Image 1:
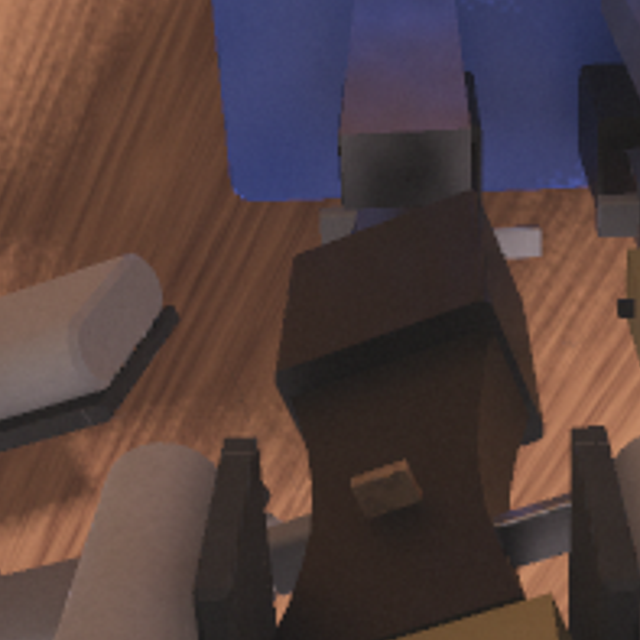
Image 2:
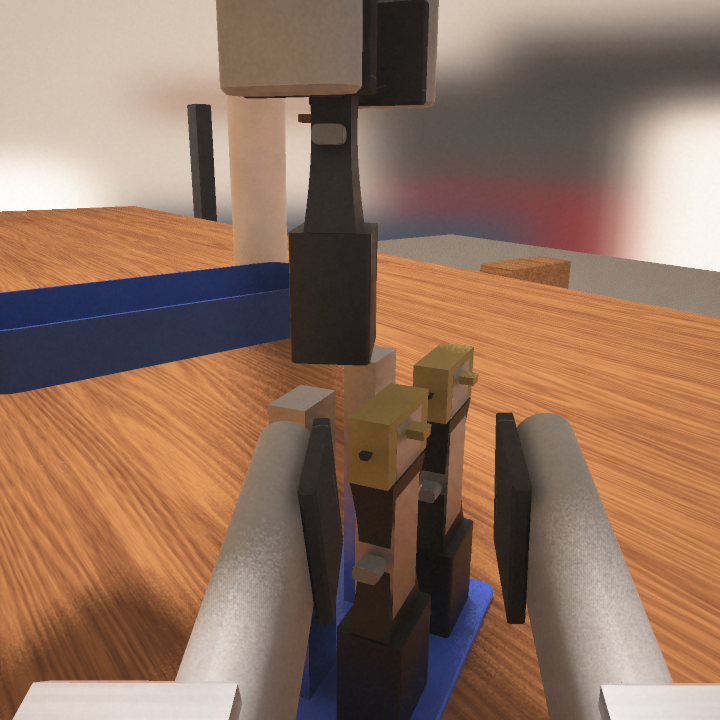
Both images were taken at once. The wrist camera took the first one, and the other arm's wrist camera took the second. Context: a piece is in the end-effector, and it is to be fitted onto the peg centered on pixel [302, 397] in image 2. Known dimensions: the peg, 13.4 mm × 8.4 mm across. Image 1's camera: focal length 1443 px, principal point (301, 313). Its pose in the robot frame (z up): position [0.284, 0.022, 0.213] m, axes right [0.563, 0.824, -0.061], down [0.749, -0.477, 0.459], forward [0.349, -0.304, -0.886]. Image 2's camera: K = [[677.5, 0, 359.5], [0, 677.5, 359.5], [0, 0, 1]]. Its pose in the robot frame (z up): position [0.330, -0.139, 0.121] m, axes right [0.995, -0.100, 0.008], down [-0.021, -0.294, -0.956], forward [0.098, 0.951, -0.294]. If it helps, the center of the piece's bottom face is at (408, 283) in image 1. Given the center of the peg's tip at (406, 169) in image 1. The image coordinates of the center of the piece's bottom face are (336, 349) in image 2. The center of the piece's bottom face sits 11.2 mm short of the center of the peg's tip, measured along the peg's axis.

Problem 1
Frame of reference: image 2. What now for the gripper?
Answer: Roll the piece 20° clockwise, as seen from its rear end. Move the piece 7 mm to the left and 4 mm further from the camera. Then push it straight on.
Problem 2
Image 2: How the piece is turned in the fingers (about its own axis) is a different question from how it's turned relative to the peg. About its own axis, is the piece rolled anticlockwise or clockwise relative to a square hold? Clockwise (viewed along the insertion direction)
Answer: Anticlockwise
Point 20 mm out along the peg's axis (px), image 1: (407, 250)
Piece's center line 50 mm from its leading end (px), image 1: (411, 603)
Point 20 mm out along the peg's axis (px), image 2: (301, 301)
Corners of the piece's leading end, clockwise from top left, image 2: (307, 335), (376, 337), (369, 366), (290, 363)
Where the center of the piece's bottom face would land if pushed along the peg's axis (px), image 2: (336, 403)
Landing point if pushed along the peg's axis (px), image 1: (408, 237)
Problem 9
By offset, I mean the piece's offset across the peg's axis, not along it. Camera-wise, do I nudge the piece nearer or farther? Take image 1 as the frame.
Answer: nearer
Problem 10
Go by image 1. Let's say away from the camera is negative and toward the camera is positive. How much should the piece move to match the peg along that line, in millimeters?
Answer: +8 mm
